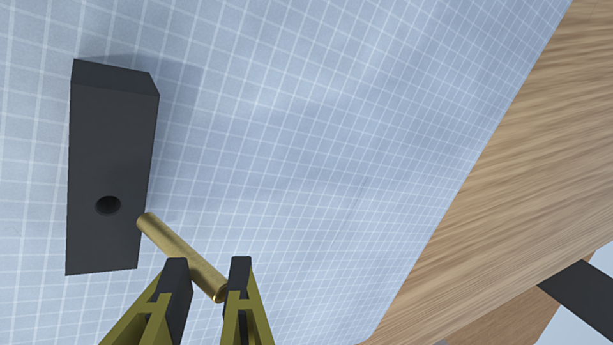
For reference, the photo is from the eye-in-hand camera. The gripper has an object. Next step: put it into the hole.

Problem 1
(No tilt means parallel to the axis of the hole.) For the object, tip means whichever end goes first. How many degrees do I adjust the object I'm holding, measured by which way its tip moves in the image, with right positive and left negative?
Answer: 20°
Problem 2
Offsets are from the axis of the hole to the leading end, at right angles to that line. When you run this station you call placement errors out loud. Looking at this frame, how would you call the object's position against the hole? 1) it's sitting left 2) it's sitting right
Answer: 2
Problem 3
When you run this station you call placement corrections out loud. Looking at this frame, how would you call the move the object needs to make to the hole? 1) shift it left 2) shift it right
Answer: 1
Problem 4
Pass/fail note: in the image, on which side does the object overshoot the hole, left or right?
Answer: Right
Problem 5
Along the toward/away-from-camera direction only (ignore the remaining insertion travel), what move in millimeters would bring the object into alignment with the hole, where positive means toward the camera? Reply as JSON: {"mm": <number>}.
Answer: {"mm": 0.9}
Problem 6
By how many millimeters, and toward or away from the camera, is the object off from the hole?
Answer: 0.9 mm away from the camera.
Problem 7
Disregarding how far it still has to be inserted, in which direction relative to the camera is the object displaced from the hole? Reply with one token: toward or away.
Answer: away
